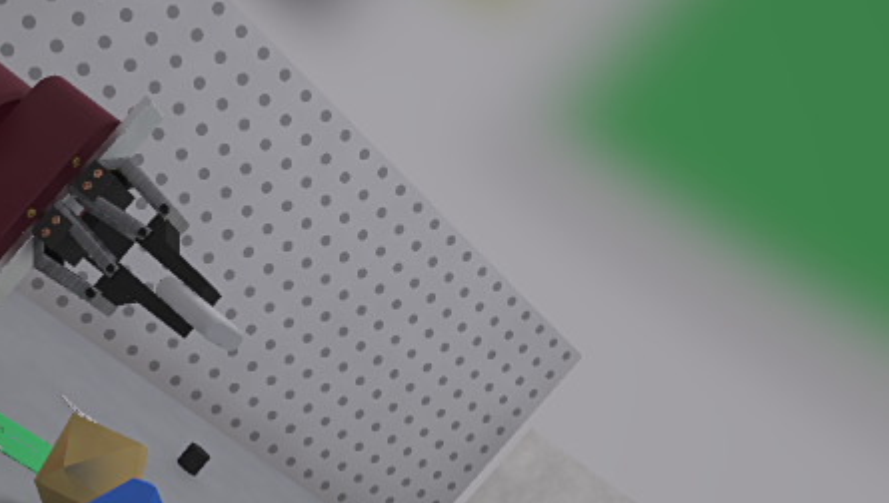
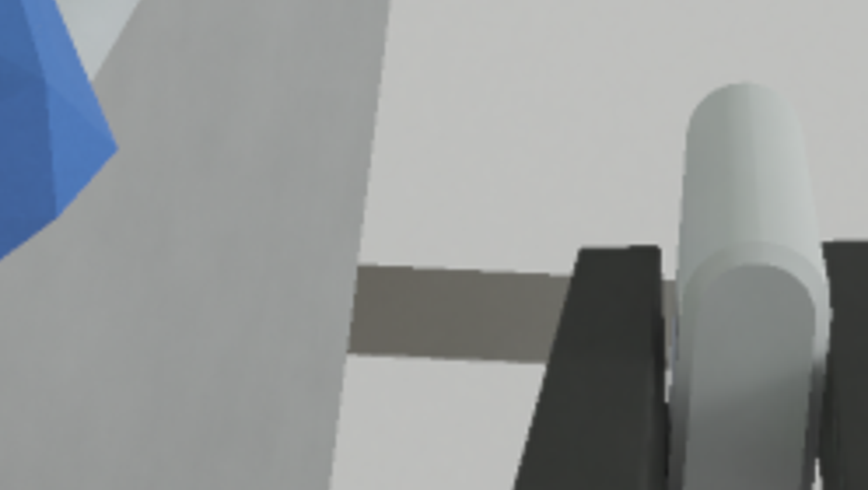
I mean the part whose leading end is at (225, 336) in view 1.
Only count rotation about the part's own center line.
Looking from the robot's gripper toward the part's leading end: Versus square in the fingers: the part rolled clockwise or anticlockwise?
clockwise
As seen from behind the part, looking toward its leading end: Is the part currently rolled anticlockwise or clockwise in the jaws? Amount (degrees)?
6° clockwise
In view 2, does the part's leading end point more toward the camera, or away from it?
away
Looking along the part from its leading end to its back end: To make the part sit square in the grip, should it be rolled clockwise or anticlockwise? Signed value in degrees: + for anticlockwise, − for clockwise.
-6
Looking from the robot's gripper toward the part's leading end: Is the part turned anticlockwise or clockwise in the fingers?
clockwise
